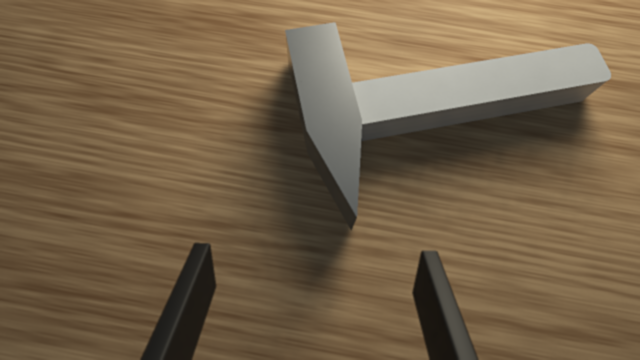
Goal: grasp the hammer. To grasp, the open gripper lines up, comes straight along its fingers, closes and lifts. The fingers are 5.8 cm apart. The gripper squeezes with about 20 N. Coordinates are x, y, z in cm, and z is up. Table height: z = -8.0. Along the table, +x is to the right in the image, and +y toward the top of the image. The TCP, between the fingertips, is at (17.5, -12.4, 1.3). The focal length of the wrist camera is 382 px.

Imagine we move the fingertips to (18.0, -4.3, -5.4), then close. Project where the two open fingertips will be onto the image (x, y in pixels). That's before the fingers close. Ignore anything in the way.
(270, 124) and (380, 128)

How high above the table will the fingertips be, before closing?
2.6 cm

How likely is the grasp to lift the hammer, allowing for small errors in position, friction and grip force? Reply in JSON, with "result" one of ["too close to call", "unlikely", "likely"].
{"result": "too close to call"}

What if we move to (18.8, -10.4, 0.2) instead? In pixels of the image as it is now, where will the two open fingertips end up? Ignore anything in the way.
(267, 206) and (442, 212)

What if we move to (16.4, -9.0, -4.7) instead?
(227, 207) and (352, 211)

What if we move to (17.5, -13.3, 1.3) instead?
(211, 296) and (418, 303)

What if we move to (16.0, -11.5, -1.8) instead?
(196, 249) and (352, 254)
